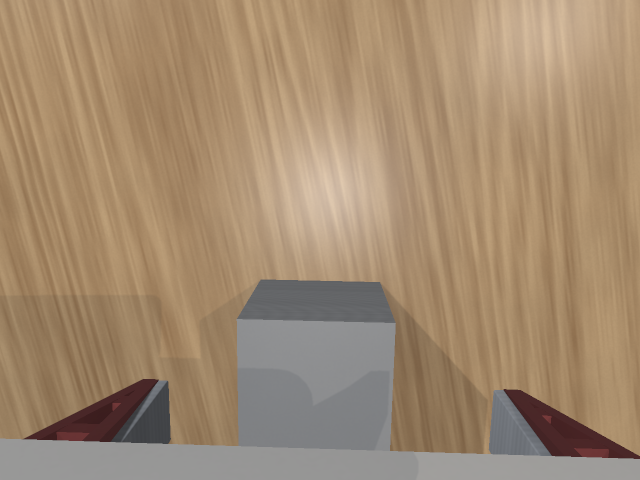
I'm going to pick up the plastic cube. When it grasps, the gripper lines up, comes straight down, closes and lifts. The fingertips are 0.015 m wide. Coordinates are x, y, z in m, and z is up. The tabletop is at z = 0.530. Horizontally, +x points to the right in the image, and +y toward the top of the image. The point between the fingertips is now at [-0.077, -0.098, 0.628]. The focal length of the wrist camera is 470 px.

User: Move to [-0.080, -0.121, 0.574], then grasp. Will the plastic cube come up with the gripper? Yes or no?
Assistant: Yes
